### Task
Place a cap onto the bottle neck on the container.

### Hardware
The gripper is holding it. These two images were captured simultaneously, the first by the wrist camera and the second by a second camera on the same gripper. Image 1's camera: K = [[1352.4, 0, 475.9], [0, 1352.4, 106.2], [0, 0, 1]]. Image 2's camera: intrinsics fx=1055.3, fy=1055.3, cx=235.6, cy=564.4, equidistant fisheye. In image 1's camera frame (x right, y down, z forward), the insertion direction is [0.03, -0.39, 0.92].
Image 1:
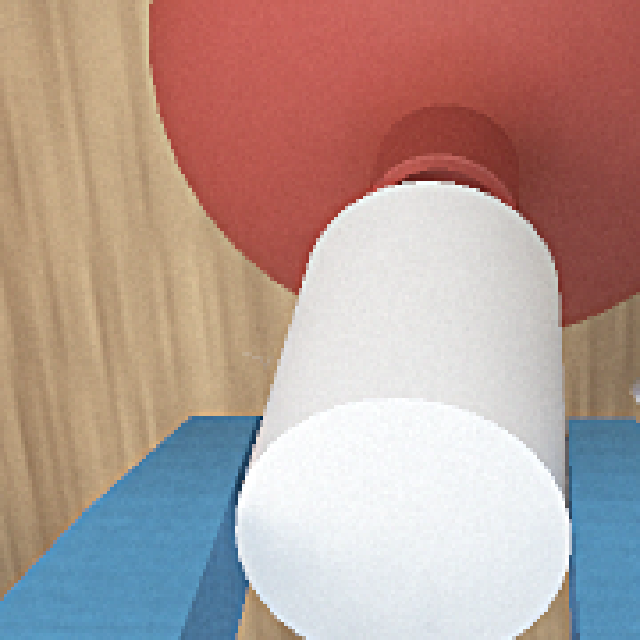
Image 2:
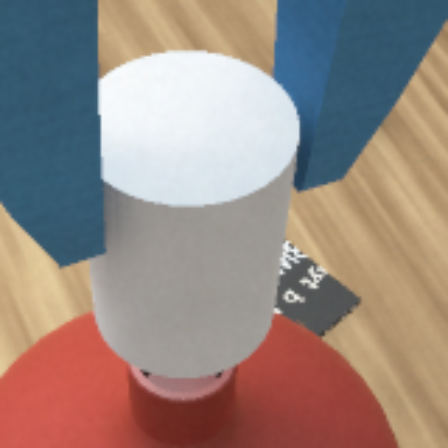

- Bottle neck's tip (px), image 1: (440,227)
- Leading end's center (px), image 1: (432,293)
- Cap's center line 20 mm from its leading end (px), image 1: (409,484)
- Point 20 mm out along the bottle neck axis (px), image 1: (420,383)
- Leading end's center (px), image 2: (184,303)
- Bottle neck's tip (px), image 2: (182,353)
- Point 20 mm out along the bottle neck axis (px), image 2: (184,230)
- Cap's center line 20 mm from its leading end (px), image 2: (186,161)
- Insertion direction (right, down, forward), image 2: [-0.05, 0.36, 0.93]
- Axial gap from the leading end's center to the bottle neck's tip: 0.92 cm
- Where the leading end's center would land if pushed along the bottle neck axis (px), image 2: (183,354)
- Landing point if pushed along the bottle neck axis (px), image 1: (440,230)

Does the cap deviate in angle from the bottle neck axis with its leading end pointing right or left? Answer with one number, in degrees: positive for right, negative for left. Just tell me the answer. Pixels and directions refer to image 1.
0

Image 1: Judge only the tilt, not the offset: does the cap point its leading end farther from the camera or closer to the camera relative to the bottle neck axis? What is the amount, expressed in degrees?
0 degrees

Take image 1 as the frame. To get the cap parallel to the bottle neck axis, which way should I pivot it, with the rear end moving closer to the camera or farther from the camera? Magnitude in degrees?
0 degrees
